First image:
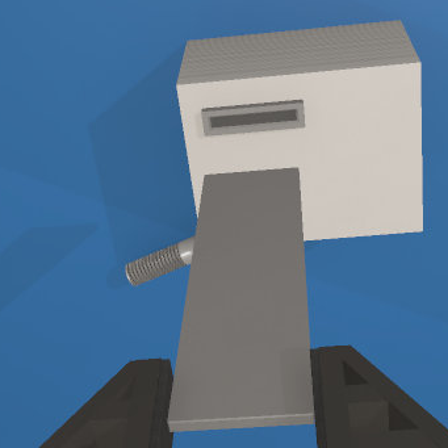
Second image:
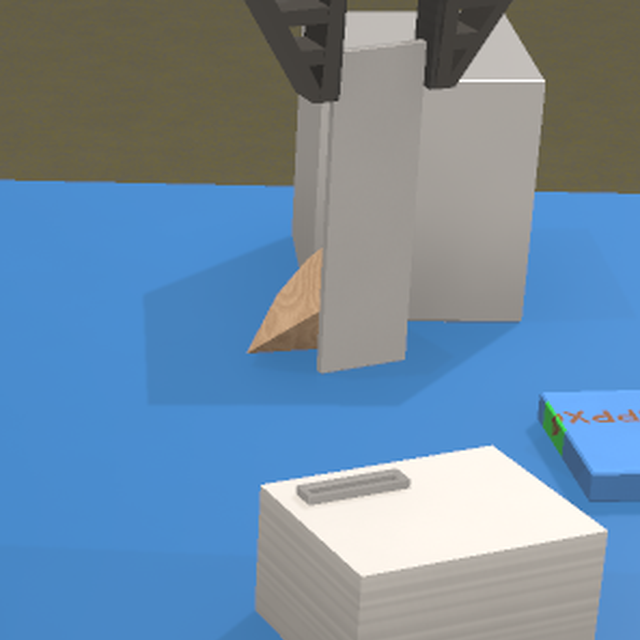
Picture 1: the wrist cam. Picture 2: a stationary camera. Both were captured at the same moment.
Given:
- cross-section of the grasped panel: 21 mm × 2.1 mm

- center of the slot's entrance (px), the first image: [253, 119]
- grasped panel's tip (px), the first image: [251, 174]
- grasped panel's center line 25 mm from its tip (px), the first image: [249, 238]
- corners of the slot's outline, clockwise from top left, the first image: [209, 118], [296, 110], [296, 121], [211, 128]
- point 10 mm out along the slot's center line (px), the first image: [252, 137]
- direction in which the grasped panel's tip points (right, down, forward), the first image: [0.03, -0.45, 0.89]
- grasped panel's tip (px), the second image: [360, 365]
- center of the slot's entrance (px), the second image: [353, 482]
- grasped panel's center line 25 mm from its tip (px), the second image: [367, 258]
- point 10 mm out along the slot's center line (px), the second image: [356, 442]
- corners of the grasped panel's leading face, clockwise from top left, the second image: [316, 370], [400, 356], [405, 360], [320, 374]
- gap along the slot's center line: 28.7 mm
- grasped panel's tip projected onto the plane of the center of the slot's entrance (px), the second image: [353, 482]
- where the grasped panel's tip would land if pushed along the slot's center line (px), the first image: [253, 119]
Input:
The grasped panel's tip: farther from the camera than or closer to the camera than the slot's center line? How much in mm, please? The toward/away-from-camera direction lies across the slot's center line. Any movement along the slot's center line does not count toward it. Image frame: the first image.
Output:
0.2 mm closer
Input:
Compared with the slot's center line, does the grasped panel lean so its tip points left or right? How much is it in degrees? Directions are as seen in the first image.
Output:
1° right
